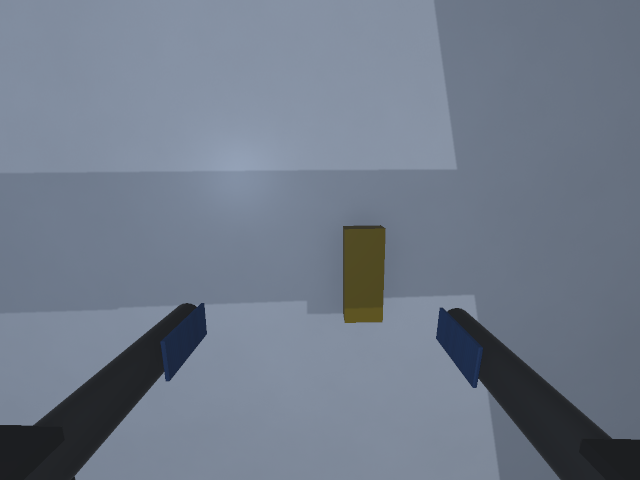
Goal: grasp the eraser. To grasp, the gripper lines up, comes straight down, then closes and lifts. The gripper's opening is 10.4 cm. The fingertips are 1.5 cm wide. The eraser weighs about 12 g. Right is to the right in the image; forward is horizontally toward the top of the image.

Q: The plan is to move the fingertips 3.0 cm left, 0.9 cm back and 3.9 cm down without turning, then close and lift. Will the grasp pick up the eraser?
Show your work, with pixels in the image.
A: Open fingertips: (187, 298) and (358, 301)
Their height above the table: 0.5 cm
Way in: a finger hits the eraser at (361, 300).
Answer: No.
